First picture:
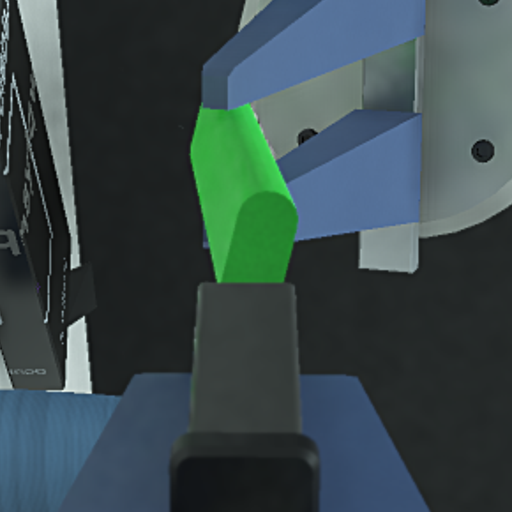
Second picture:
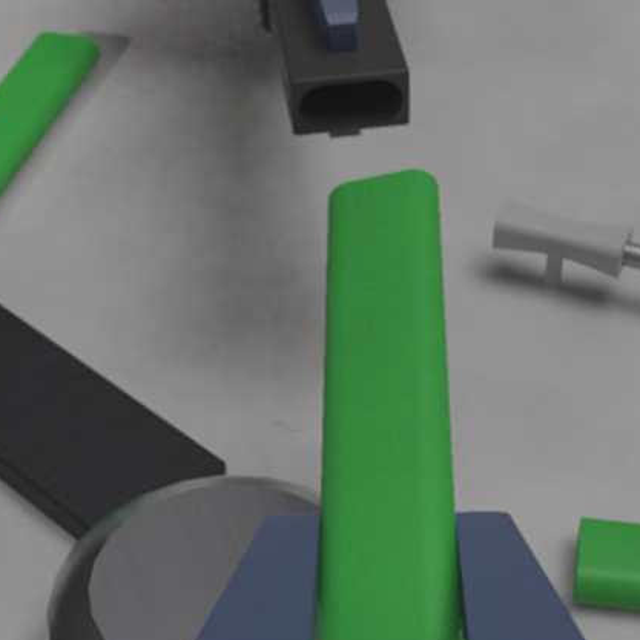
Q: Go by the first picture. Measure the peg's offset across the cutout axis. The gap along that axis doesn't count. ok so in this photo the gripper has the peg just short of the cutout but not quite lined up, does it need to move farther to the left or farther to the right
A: farther to the left
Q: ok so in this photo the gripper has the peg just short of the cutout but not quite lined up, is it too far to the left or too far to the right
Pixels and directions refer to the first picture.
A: too far to the right
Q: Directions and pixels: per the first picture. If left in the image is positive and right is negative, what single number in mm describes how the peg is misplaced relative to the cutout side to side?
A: -1.5 mm
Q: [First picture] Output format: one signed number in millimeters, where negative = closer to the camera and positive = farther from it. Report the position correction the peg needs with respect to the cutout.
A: 0.8
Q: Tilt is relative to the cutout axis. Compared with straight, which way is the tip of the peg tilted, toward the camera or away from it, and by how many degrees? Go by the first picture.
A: Toward the camera, 9°
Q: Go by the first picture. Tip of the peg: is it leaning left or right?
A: Right.
